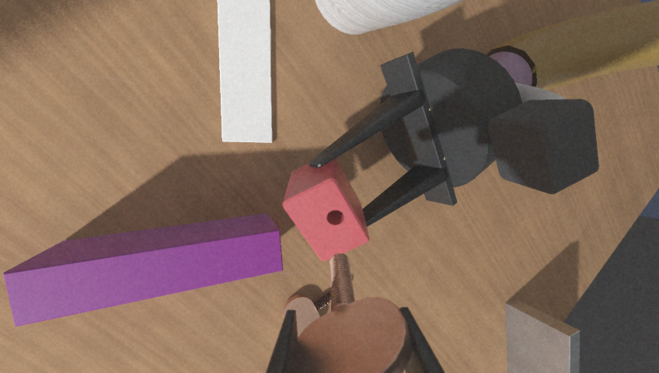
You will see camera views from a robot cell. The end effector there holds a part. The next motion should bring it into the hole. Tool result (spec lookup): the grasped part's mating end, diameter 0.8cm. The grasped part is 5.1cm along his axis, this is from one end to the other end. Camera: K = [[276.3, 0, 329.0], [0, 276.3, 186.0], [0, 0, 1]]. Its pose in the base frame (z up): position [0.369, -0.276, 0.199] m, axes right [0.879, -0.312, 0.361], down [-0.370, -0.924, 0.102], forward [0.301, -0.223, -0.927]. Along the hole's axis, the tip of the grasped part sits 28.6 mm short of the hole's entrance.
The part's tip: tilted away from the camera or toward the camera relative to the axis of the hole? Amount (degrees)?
Away, 5.5°

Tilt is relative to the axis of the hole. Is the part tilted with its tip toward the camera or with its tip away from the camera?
It's tilted 5.5° with its tip away from the camera.

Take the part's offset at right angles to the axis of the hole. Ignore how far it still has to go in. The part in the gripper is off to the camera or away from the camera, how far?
Away from the camera, 2.6 mm.

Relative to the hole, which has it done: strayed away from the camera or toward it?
away

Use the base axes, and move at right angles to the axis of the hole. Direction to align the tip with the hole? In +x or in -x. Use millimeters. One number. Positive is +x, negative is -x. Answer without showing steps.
-0.1

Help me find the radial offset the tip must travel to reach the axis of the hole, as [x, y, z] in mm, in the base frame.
[-0.1, 2.6, 0.5]

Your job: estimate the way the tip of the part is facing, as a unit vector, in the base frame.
[0.40, 0.11, -0.91]
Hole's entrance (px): x=335, y=217
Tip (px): x=339, y=261
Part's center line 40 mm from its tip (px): x=346, y=351
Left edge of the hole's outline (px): x=326, y=218
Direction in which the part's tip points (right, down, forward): [-0.01, -0.34, 0.94]
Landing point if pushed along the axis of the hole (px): x=336, y=222
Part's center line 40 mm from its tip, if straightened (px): x=347, y=361
